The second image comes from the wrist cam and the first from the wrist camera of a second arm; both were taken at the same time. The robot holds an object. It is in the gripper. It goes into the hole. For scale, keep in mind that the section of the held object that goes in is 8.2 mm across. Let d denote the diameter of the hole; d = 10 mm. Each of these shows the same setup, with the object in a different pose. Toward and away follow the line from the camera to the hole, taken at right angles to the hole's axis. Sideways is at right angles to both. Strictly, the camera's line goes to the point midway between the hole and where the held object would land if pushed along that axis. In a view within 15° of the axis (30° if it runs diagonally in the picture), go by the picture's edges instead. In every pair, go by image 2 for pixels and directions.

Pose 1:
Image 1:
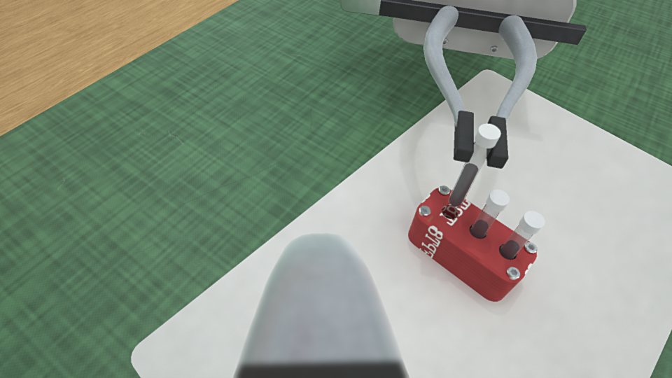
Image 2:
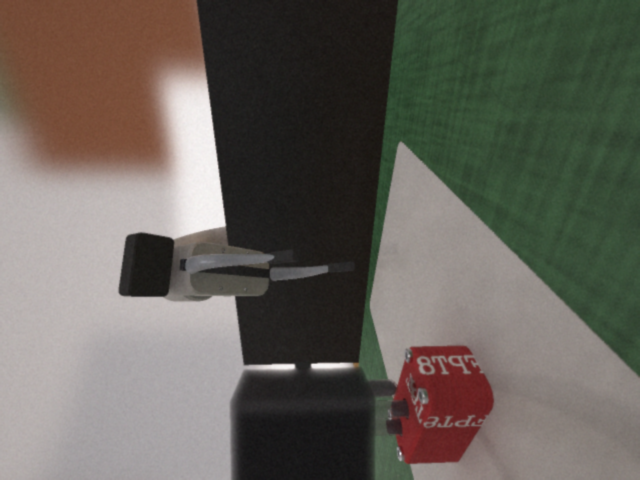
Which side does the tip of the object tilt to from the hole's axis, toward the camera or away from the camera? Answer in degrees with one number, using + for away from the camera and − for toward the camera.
0

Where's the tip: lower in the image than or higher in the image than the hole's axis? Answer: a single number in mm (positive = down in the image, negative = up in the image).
-0.2

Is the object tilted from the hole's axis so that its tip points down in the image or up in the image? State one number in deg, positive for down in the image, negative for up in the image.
0

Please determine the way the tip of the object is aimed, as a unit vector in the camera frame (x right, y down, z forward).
[1.00, 0.00, 0.03]

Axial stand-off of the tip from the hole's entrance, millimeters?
7.6 mm

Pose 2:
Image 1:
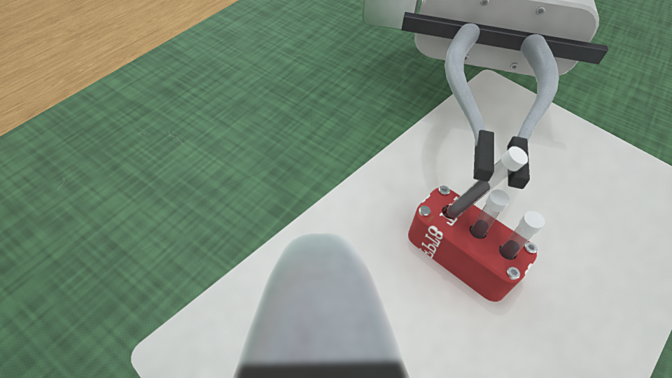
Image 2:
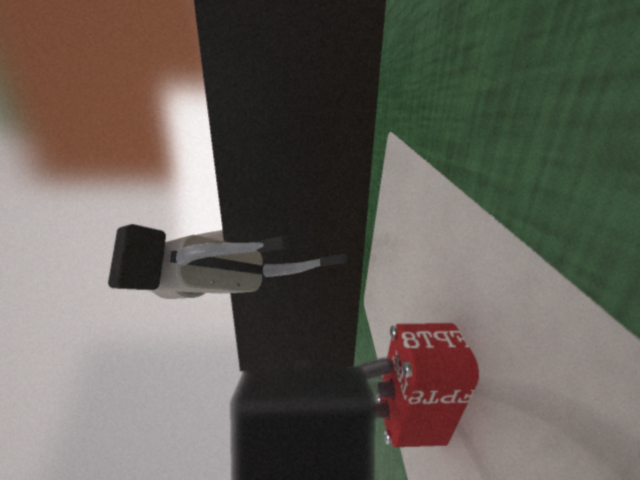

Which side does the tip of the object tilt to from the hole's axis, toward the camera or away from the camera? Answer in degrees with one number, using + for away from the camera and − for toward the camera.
-7

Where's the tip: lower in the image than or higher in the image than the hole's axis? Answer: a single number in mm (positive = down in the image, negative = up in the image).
-1.0

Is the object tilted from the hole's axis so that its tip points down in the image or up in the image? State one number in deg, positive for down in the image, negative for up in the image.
-14

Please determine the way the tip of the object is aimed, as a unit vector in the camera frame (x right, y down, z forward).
[0.96, -0.27, 0.02]

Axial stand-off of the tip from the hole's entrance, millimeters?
1.2 mm

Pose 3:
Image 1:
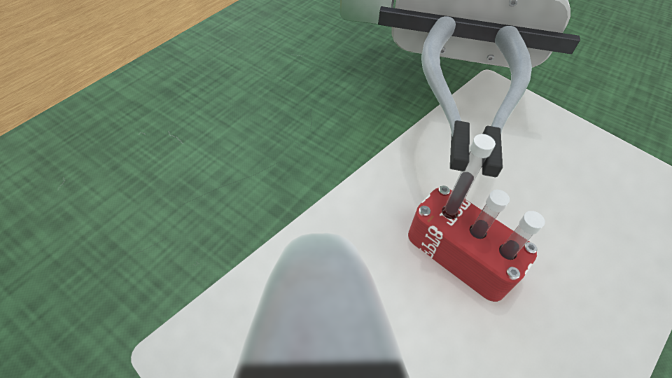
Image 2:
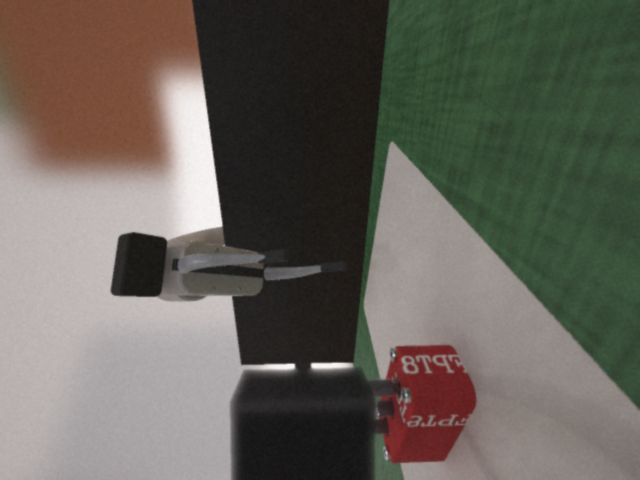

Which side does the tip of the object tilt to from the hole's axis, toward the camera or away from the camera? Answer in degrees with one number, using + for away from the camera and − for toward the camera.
0

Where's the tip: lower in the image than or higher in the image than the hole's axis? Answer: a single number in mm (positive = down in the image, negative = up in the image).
0.0

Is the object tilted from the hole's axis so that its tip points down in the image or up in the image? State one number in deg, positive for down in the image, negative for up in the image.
0

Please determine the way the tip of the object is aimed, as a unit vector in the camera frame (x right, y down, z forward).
[1.00, -0.01, 0.04]

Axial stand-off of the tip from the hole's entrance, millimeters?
0.1 mm

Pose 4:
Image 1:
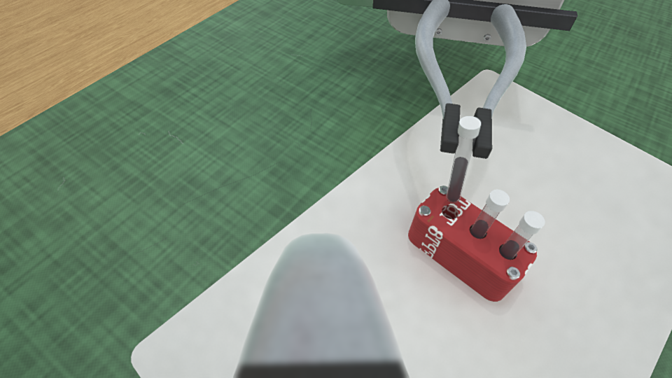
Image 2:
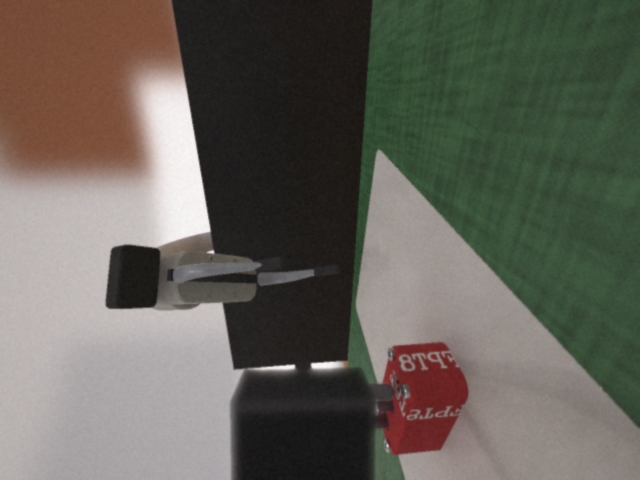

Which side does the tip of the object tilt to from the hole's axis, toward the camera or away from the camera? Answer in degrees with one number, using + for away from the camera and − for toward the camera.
+6

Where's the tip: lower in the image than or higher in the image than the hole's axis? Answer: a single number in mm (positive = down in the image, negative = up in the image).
+3.4

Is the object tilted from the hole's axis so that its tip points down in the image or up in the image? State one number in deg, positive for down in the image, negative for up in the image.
+5

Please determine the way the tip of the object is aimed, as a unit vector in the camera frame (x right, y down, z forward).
[0.99, 0.09, 0.13]

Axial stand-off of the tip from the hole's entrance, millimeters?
3.1 mm

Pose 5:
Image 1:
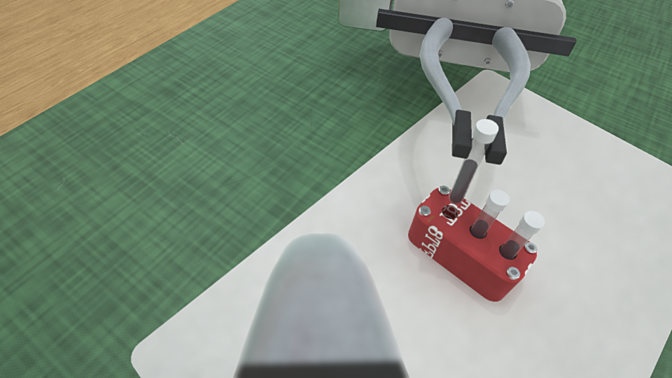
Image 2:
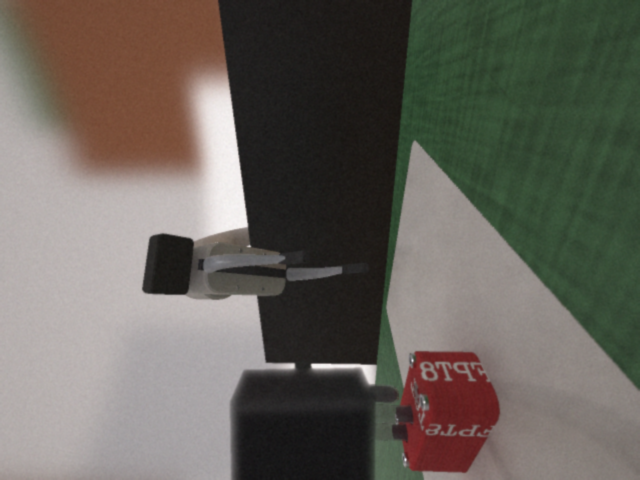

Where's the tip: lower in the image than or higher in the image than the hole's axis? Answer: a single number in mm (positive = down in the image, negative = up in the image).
+0.7

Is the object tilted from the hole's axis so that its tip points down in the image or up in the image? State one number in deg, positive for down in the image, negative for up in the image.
+2

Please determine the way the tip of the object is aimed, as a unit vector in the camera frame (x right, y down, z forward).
[1.00, 0.02, -0.06]

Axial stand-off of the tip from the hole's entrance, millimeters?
8.8 mm
